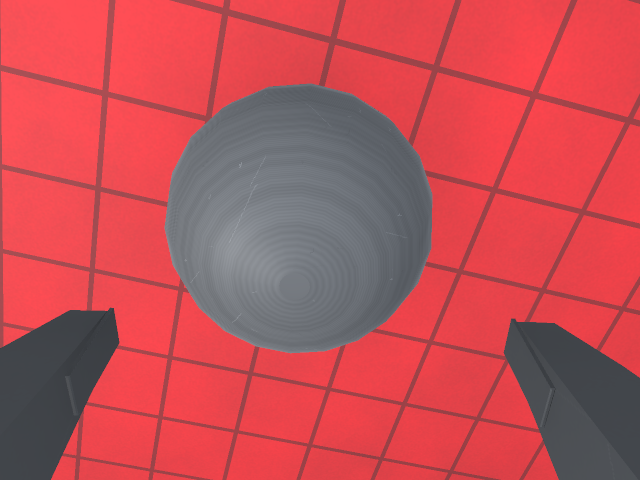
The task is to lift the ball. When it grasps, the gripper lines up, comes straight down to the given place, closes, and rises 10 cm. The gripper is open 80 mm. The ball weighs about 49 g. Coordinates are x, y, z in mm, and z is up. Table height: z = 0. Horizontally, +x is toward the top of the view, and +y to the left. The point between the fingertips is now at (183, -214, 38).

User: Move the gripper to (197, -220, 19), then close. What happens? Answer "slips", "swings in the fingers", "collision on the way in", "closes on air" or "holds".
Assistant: holds

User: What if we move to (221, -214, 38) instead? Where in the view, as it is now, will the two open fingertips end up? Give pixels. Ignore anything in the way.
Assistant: (81, 146) and (539, 159)

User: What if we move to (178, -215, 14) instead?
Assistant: (158, 289) and (478, 298)
